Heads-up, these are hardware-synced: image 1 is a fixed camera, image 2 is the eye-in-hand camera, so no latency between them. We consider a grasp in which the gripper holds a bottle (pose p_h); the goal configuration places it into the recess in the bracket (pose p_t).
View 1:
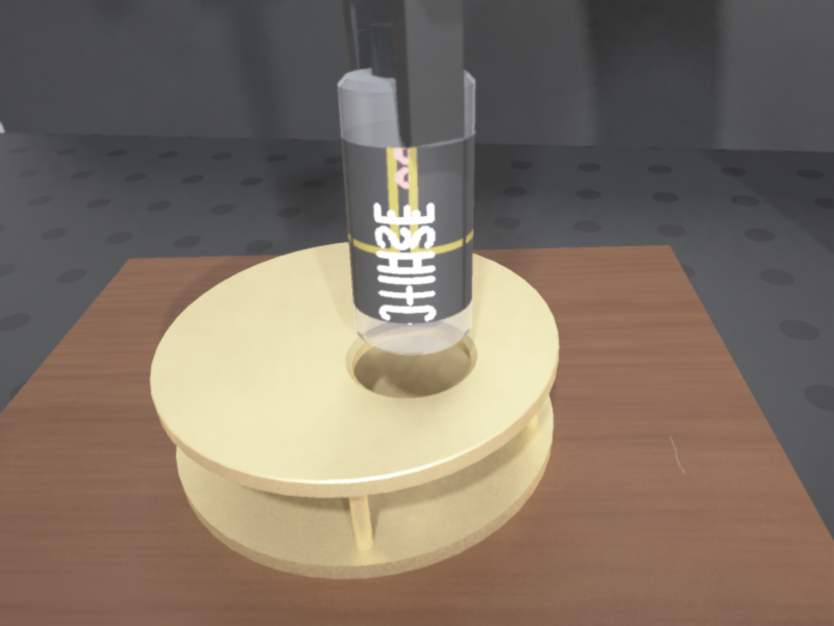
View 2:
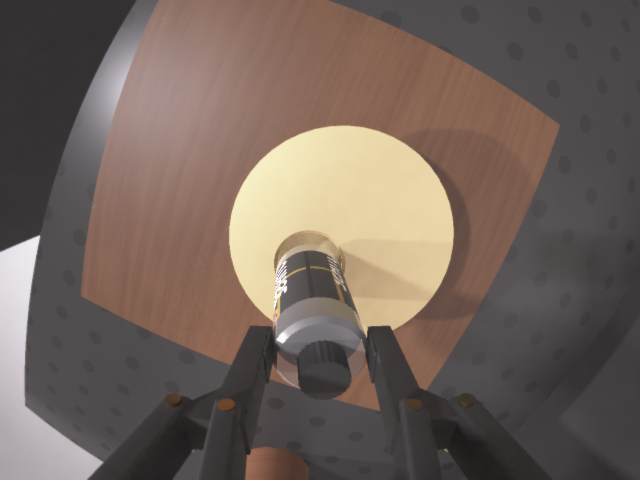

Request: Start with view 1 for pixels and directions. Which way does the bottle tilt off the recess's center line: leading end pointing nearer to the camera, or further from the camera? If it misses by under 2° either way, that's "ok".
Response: nearer
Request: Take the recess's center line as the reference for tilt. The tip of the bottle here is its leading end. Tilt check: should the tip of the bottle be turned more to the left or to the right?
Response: right
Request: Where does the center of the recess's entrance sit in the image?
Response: (411, 355)
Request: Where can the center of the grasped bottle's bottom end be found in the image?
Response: (413, 328)
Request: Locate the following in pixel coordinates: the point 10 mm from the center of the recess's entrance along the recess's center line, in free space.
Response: (409, 329)
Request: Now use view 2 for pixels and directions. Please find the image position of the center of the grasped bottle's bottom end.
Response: (308, 273)
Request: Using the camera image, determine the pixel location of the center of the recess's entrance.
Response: (309, 265)
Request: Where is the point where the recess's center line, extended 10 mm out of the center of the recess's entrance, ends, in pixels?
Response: (309, 271)
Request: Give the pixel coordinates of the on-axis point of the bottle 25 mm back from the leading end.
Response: (311, 294)
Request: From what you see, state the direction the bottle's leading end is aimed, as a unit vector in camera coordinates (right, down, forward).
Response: [-0.09, -0.33, 0.94]
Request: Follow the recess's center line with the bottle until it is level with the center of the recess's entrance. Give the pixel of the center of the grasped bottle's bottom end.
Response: (308, 267)
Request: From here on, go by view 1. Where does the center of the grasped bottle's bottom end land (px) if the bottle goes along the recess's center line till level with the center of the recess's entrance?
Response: (415, 354)
